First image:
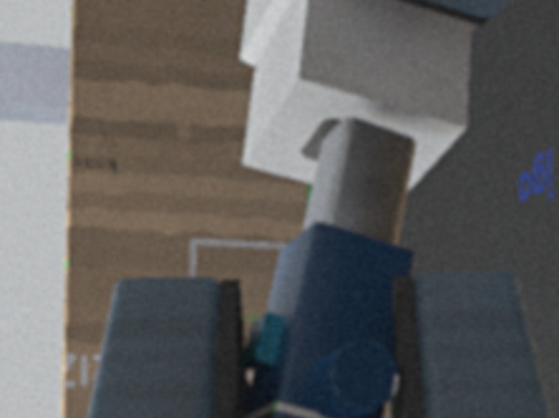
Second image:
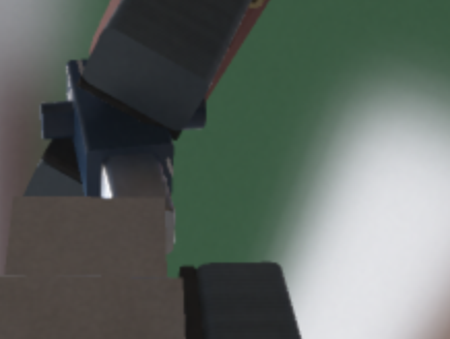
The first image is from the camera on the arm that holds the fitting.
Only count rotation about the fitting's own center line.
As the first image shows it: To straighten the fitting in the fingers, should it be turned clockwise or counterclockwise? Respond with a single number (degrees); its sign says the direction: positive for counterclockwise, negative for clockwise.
19.6
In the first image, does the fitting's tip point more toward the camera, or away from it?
away
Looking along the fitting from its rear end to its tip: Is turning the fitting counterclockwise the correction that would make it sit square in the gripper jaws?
yes
